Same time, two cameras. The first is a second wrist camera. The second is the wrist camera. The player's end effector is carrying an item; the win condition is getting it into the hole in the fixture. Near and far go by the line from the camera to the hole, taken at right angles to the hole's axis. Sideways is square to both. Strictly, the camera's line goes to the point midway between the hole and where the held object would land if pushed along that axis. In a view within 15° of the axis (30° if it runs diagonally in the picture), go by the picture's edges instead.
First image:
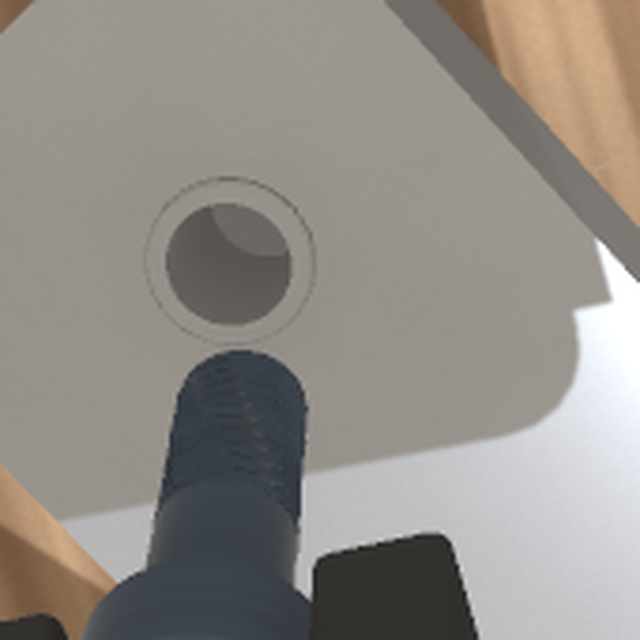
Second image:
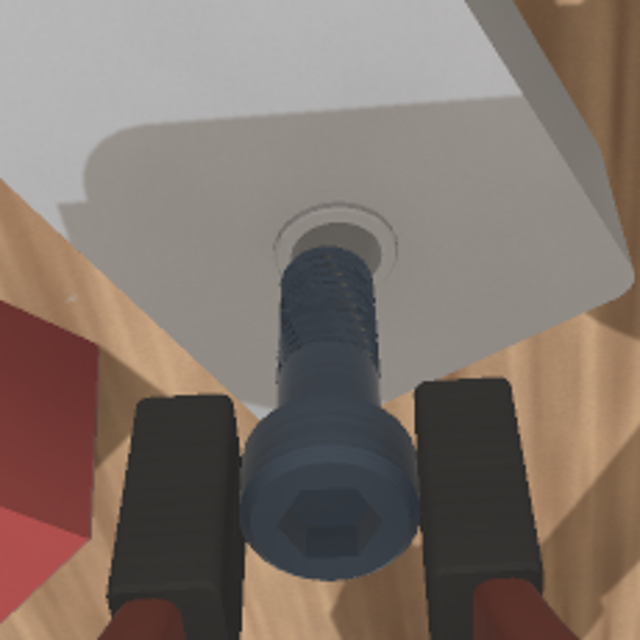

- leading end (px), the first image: [242, 403]
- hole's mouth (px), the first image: [228, 265]
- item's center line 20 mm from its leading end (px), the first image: [225, 536]
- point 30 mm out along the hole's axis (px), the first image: [165, 370]
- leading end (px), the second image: [327, 284]
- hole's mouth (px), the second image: [336, 257]
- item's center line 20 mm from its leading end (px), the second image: [328, 379]
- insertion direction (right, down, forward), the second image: [-0.08, -0.79, 0.61]
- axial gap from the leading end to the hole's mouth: 14.7 mm
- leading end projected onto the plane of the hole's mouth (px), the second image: [320, 206]
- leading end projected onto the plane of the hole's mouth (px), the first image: [267, 349]
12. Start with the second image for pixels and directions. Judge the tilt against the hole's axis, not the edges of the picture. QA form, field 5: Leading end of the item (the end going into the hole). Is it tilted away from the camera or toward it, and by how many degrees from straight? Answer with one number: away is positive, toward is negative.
12°
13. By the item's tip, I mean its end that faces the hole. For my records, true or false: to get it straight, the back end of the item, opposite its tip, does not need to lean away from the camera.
False
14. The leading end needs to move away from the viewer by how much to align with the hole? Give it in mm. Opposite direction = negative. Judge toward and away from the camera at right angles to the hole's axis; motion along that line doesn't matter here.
9.2
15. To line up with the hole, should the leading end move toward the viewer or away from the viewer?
away
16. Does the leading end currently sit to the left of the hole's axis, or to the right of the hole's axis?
left
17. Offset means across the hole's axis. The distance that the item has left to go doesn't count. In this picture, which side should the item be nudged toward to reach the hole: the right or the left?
It should be nudged toward the right.
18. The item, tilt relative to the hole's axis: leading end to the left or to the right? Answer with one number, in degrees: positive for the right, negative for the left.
2
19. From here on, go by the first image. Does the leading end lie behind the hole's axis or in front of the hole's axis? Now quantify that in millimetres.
6.0 mm behind
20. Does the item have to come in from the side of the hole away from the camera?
Yes
